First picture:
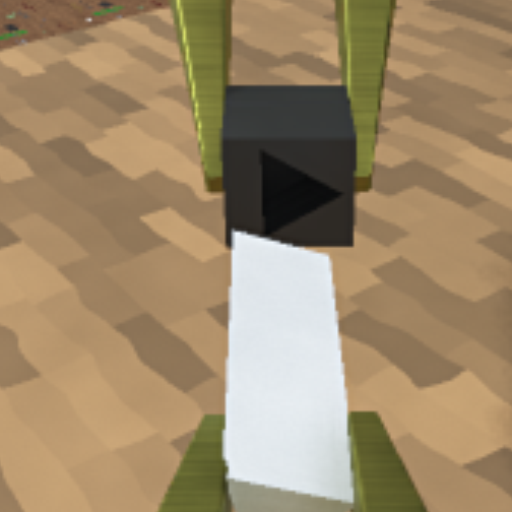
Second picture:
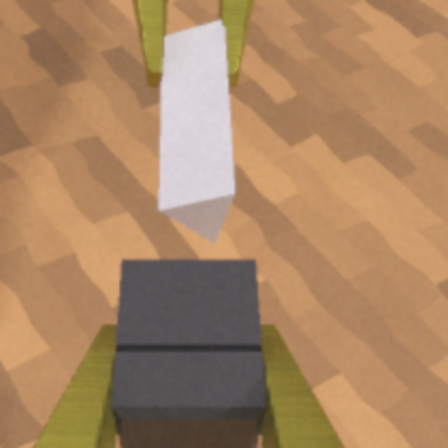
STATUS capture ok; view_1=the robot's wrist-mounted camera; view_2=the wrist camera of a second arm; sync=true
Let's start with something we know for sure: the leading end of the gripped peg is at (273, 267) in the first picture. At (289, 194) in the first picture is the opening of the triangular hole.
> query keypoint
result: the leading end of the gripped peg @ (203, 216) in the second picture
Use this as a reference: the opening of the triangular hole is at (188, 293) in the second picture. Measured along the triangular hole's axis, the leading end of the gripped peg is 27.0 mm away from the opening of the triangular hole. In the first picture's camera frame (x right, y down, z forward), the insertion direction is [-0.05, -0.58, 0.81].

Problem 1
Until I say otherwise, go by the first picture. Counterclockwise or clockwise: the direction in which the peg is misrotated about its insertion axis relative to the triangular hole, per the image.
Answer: counterclockwise
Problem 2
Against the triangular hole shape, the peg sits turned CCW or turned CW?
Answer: CCW
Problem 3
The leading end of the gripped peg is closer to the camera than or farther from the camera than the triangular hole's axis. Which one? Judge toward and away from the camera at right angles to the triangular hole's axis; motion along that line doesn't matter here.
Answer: Farther
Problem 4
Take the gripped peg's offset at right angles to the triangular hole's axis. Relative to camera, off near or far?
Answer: Far
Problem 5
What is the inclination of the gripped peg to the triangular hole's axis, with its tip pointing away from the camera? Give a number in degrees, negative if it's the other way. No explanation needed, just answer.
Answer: -1
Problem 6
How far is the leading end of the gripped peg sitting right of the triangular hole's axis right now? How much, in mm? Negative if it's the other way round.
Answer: -3.7
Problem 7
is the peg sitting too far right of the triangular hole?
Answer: no
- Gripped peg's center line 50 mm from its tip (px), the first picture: (277, 417)
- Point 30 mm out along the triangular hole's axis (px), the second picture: (188, 197)
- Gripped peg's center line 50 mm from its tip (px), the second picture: (199, 92)
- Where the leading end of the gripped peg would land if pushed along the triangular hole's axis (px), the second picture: (204, 302)
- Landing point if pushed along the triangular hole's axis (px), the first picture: (273, 211)
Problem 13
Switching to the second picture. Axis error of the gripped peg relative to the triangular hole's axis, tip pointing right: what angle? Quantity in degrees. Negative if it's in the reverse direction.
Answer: 1
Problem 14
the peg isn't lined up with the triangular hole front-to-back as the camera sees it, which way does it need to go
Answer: forward, toward the camera
